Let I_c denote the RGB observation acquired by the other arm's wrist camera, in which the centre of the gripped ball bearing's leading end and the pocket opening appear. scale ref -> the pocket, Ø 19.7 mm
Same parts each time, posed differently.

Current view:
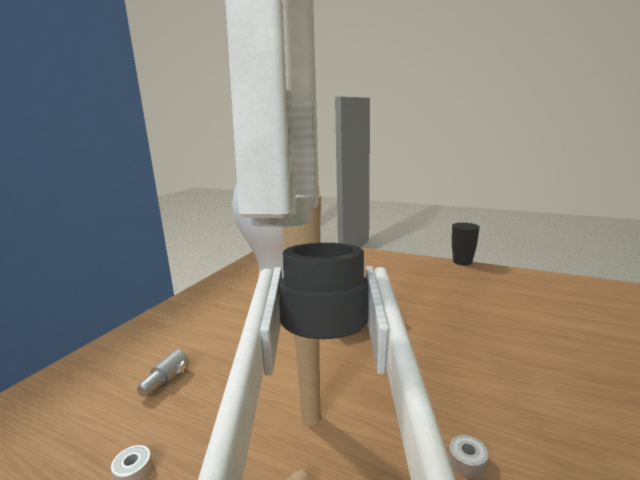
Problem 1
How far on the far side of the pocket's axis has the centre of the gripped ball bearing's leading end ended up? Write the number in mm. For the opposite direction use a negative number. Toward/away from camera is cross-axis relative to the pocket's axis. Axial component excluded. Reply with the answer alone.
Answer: 3.3
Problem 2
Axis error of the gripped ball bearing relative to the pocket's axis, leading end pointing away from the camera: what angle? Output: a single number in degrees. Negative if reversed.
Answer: 0
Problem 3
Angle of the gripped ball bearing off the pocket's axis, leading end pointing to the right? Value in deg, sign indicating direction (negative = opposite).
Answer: 1
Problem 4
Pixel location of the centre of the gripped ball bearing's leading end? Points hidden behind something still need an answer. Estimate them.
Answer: [281, 222]
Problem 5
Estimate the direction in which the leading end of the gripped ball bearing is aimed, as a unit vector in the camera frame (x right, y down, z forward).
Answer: [0.03, 0.99, 0.17]
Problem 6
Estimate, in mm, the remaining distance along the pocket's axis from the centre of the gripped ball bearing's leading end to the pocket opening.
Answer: 8.6 mm

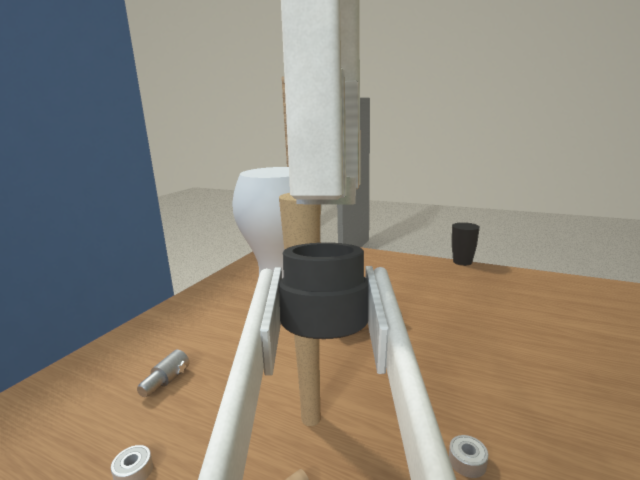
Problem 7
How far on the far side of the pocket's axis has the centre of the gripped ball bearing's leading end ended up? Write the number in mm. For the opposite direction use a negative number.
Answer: 3.6
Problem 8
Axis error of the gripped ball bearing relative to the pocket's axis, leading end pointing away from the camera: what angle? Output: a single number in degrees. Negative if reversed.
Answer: -4
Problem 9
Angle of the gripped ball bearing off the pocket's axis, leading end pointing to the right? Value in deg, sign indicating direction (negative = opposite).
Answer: -1
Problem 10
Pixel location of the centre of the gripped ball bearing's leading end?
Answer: [325, 203]
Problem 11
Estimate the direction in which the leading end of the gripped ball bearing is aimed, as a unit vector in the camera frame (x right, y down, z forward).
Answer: [0.00, 0.99, 0.11]
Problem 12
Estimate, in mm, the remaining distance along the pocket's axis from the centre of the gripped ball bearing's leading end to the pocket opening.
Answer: 14.4 mm

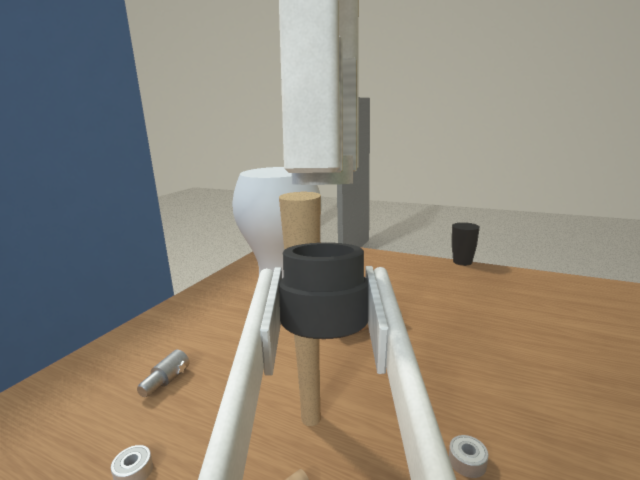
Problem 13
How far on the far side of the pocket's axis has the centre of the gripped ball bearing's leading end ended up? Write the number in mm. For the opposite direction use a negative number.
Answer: 0.0
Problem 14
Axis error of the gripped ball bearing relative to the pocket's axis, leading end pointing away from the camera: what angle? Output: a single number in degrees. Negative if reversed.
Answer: 0
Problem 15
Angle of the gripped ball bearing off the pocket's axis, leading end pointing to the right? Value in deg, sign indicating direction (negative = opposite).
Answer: 0
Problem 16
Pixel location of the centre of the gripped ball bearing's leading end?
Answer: [322, 183]
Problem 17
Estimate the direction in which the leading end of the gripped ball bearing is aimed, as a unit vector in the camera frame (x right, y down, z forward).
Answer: [0.01, 0.98, 0.17]
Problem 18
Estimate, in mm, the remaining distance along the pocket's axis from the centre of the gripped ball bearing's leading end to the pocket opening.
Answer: 21.1 mm

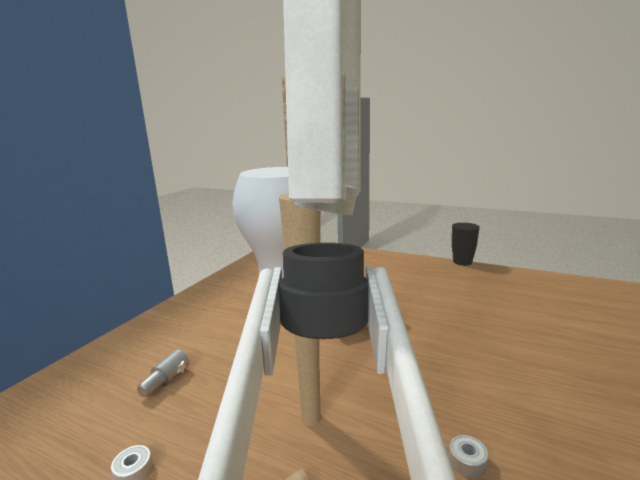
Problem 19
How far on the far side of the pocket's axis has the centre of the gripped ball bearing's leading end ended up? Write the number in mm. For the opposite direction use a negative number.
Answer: 2.4
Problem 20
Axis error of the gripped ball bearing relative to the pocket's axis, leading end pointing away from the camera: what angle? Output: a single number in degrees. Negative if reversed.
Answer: 0
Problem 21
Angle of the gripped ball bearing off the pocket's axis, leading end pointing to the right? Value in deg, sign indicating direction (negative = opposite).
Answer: -12
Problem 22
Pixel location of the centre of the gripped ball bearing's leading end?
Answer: [323, 208]
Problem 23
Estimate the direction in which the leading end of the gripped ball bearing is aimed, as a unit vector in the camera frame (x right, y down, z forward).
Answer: [-0.19, 0.97, 0.17]
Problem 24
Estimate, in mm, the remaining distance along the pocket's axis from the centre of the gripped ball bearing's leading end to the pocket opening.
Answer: 13.0 mm

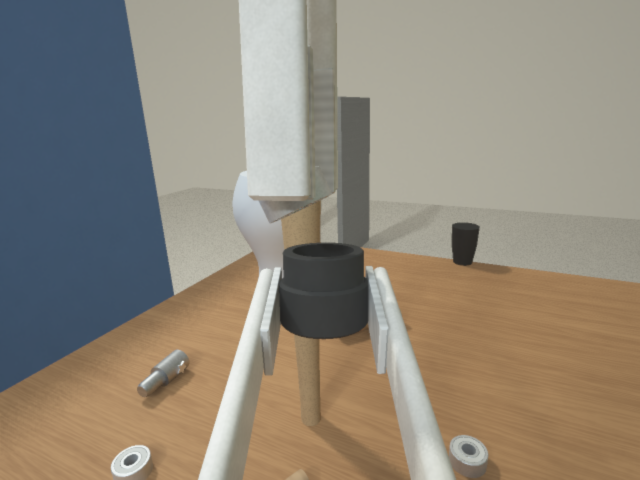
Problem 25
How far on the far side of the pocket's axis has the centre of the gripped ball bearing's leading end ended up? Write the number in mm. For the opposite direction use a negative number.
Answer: -14.0
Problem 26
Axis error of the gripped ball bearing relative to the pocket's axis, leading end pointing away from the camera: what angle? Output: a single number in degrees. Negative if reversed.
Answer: -7
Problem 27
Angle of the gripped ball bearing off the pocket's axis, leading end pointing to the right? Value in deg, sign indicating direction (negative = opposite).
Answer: 24
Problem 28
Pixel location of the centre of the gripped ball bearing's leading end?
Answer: [301, 208]
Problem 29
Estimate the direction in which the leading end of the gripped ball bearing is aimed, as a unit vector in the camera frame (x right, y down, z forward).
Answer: [0.43, 0.90, 0.05]
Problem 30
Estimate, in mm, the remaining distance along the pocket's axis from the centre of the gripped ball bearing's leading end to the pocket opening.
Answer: 14.7 mm

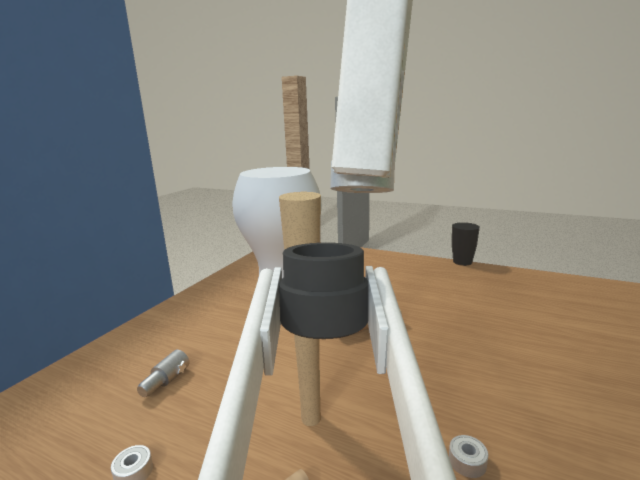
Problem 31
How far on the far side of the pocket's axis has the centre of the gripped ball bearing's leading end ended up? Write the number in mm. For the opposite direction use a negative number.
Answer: -3.0
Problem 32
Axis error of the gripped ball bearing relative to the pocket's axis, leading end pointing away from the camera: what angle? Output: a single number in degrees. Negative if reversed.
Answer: -10
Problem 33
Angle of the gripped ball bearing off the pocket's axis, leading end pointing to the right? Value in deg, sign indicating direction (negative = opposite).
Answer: -2
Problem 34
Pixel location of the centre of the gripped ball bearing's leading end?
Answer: [361, 189]
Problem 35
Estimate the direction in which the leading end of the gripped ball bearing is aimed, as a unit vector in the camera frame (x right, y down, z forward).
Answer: [-0.04, 1.00, 0.01]
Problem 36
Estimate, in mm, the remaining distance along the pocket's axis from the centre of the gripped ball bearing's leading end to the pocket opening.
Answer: 19.2 mm

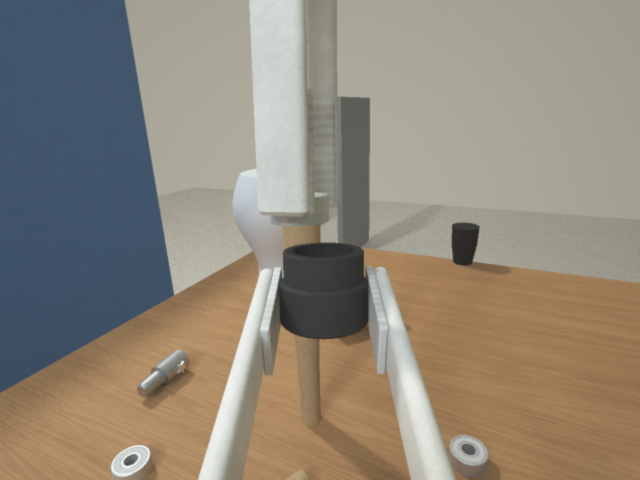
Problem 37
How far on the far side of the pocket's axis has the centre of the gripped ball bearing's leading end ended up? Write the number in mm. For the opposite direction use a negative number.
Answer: 3.8
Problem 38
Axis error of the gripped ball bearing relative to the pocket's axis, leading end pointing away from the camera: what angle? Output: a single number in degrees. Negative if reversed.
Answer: 3
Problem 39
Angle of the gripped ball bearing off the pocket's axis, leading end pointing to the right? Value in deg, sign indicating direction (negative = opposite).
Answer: 1
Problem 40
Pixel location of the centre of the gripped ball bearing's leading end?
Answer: [299, 220]
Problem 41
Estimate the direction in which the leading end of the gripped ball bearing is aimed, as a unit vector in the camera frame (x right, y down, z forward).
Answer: [0.03, 0.98, 0.22]
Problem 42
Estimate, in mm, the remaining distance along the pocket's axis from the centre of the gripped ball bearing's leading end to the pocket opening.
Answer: 9.0 mm

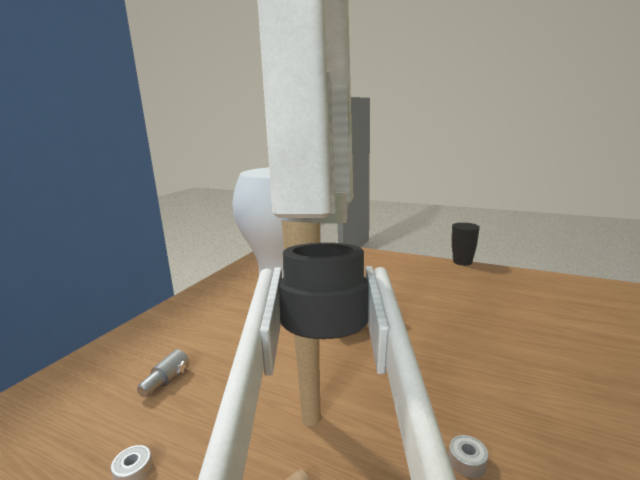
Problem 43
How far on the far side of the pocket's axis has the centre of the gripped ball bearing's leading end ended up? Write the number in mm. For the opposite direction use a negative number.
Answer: -9.3
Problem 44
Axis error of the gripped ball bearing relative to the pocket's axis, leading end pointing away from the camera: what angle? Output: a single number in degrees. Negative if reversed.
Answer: -4
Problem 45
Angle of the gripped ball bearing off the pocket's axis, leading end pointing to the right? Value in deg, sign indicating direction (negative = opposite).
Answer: -3
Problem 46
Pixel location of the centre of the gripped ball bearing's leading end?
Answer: [313, 220]
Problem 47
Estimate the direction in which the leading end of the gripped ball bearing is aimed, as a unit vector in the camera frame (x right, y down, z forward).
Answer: [-0.04, 0.99, 0.10]
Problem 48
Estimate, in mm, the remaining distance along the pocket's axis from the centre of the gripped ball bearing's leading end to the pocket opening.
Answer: 10.7 mm
